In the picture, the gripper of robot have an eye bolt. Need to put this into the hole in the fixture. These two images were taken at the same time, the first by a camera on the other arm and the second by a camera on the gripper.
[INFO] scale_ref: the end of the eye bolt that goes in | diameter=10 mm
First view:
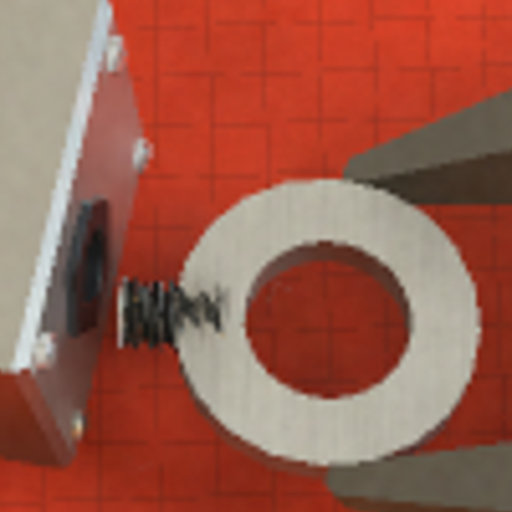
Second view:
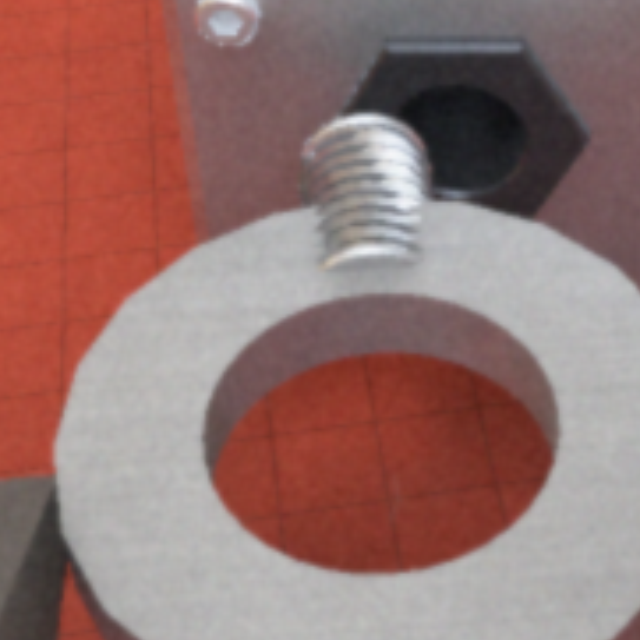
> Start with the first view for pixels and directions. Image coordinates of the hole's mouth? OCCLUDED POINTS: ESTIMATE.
[94, 267]

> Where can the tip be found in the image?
[120, 312]

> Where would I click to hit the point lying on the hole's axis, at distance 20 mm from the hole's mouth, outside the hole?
[237, 292]

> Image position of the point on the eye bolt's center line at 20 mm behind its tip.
[268, 324]

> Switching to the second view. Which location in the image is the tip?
[363, 160]

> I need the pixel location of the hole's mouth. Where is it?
[458, 141]

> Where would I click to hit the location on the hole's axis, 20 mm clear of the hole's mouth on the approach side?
[442, 316]

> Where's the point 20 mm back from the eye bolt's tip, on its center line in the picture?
[376, 360]

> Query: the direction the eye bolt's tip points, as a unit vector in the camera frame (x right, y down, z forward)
[-0.06, -0.63, 0.78]

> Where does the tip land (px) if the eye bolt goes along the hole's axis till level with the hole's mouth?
[370, 116]

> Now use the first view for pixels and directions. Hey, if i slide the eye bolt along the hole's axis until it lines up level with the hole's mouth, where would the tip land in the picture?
[80, 305]

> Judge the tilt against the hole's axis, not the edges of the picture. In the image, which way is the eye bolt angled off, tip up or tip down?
Tip down

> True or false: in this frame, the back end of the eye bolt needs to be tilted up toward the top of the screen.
False

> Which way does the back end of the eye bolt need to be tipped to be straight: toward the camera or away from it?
The back end needs to be tipped toward the camera.

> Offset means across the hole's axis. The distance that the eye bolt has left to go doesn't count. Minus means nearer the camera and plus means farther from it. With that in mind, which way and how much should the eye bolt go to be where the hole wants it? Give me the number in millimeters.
+4.9 mm

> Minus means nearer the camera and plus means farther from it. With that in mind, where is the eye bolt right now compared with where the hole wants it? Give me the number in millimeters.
-4.9 mm
